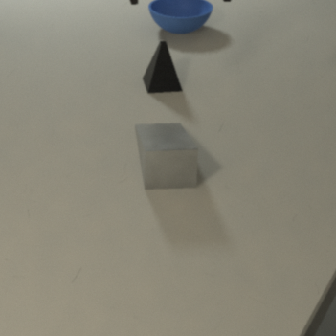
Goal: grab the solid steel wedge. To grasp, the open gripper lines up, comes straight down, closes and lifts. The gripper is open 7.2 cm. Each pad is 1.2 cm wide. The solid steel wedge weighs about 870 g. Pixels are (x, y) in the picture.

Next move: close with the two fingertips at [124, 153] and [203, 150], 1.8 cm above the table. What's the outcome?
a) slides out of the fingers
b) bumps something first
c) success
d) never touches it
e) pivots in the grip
c
